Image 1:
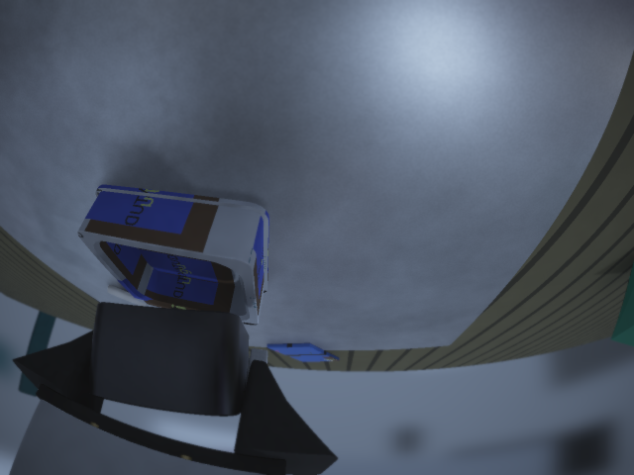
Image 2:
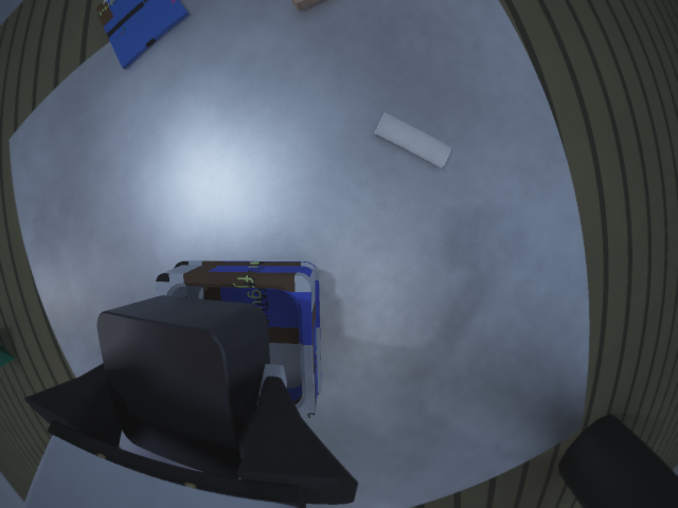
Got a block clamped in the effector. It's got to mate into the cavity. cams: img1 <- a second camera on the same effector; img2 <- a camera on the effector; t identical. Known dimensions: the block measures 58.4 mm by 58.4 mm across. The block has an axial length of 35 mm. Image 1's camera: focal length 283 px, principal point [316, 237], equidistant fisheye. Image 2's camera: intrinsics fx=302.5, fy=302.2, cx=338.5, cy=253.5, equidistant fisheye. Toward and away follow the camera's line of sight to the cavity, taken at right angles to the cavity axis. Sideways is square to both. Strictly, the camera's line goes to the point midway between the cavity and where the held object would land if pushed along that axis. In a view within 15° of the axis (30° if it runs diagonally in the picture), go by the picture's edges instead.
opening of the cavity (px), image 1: [175, 288]
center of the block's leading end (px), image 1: [180, 323]
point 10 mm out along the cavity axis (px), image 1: [170, 309]
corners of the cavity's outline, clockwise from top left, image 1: [89, 240], [235, 267], [247, 321], [143, 300]
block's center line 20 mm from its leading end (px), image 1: [177, 368]
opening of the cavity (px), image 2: [233, 353]
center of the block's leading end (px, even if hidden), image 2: [209, 364]
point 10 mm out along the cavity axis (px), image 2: [226, 363]
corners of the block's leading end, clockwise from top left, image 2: [153, 295], [266, 305], [275, 430], [170, 405]
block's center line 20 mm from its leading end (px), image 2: [183, 383]
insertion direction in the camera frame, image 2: [0.00, -0.16, 0.99]
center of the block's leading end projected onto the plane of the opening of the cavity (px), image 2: [221, 349]
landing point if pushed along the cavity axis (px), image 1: [188, 292]
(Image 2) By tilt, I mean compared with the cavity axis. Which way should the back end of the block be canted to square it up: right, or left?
It should be canted right.
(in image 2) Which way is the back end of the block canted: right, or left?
It's canted left.
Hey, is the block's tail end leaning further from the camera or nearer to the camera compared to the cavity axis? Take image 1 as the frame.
further
